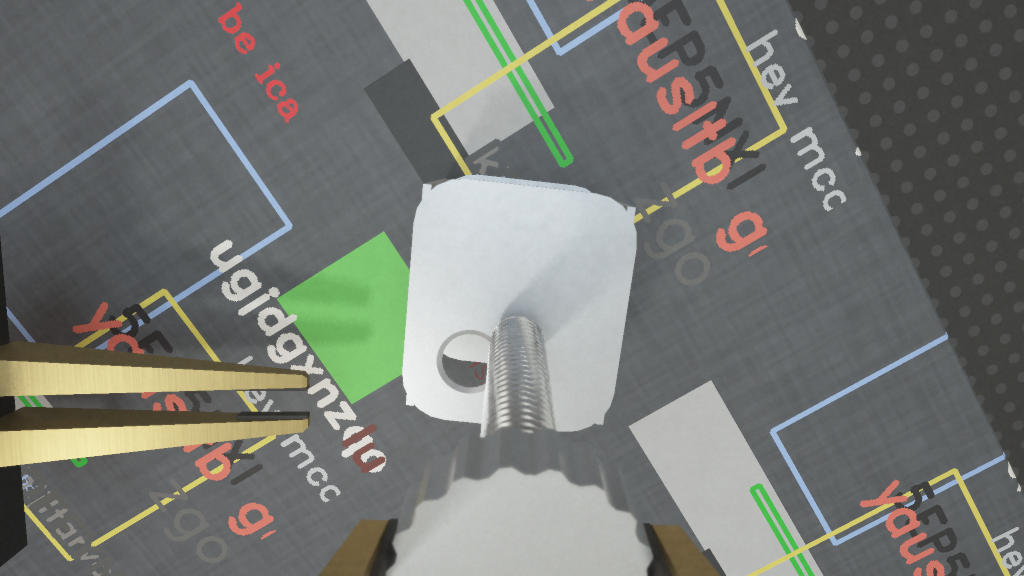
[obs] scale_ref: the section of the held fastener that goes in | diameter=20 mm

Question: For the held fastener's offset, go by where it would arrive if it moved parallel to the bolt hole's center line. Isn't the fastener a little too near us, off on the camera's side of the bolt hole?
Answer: Yes

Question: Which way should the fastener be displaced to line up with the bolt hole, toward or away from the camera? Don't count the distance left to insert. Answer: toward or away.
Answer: away

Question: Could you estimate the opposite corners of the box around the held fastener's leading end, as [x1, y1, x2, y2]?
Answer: [492, 316, 542, 363]

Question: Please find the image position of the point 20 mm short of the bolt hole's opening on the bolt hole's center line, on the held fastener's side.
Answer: (466, 380)

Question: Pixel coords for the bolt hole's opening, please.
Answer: (469, 362)

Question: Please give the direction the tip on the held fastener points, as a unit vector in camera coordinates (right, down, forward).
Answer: [0.00, -0.30, 0.95]

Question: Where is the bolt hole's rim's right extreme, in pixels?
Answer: (497, 364)

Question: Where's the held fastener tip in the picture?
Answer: (517, 340)

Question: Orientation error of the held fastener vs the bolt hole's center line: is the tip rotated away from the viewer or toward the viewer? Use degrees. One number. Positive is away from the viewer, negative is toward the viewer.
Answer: -5

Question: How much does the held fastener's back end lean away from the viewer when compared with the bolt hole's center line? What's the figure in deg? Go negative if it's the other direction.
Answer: 5

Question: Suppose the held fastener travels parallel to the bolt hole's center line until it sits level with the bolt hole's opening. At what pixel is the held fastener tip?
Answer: (517, 334)

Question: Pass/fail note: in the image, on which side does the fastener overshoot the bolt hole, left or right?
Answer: Right

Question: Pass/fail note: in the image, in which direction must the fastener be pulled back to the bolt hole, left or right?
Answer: Left

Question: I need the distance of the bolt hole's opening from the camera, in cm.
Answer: 23.5 cm

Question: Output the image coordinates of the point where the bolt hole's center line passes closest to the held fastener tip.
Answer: (468, 368)

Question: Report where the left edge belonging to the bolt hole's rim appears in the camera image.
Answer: (441, 359)

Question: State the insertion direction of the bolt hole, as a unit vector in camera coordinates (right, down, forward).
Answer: [-0.01, -0.21, 0.98]
